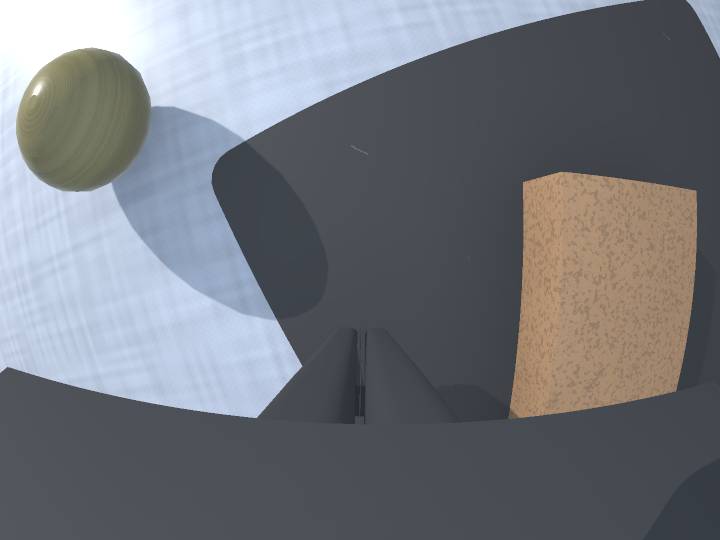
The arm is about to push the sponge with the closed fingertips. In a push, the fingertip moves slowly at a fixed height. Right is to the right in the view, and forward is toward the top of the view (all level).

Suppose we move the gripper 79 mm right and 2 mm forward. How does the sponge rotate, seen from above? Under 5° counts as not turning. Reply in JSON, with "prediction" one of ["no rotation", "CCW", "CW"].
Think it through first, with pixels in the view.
The push goes from [361, 341] to [598, 327].
In the view, it goes mostly right.
The center of mass is at [609, 323]. Projected to the push's height, it's at [620, 327].
The push's line passes through the center of mass.
Pushing right, through the center of mass, slides it with almost no turn.
Answer: {"prediction": "no rotation"}

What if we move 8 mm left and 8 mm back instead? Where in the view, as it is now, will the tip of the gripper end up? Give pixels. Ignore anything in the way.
[335, 368]

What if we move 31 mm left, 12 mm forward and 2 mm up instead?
[253, 299]

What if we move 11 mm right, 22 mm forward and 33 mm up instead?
[416, 284]

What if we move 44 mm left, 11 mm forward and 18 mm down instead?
[233, 293]
